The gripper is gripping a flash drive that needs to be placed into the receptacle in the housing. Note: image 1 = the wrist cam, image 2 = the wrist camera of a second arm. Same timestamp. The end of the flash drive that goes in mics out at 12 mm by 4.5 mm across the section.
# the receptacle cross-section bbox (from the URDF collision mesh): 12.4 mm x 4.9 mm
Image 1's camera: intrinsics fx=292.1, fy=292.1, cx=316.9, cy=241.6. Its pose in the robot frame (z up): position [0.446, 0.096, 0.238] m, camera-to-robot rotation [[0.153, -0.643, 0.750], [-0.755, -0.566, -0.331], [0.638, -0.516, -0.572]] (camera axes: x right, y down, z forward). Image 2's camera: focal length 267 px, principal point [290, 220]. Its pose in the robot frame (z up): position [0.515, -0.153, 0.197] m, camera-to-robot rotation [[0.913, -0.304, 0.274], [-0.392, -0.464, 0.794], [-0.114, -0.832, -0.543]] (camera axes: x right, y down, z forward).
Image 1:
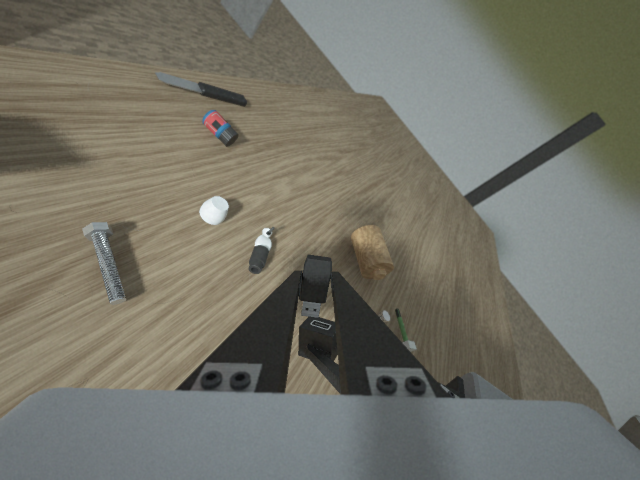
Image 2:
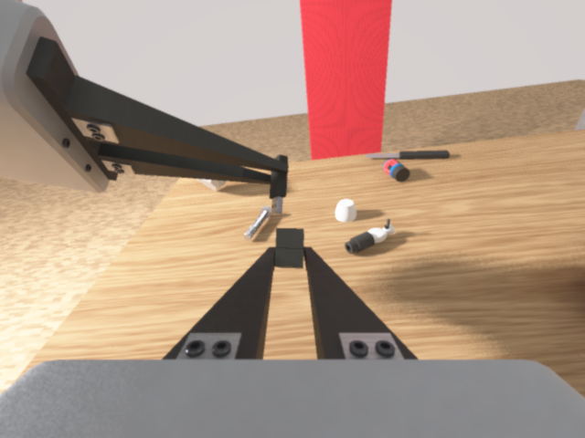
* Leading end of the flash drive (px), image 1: [309, 315]
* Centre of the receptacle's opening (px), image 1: [320, 324]
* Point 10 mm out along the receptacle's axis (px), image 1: [321, 312]
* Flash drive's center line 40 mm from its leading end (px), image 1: [319, 260]
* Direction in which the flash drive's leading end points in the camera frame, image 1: [-0.16, 0.93, 0.32]
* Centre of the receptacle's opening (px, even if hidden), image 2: [291, 231]
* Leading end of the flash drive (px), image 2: [276, 214]
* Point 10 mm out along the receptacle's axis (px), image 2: [291, 217]
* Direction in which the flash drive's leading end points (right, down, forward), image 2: [-0.06, 0.99, -0.10]
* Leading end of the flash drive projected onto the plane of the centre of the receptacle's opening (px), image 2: [275, 231]
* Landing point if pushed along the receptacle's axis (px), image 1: [308, 331]

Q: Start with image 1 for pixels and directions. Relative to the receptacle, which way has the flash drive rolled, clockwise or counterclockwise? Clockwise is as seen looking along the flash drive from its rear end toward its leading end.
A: Counterclockwise

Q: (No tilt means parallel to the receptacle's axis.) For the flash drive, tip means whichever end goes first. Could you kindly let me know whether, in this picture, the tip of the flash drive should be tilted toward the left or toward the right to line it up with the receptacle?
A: The tip should be tilted toward the right.

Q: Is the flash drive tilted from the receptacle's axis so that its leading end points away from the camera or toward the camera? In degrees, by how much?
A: Away, 1°

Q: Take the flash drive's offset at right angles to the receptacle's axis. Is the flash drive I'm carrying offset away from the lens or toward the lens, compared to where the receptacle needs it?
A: It's offset toward the lens.

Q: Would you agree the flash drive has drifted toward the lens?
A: Yes

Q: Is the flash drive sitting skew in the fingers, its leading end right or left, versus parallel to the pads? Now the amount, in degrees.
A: Left, 7°

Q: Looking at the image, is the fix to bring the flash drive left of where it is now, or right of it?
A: The fix is to bring it right.

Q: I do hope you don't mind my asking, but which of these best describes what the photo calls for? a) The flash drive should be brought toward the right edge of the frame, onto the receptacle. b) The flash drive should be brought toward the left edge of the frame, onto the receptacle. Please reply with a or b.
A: a
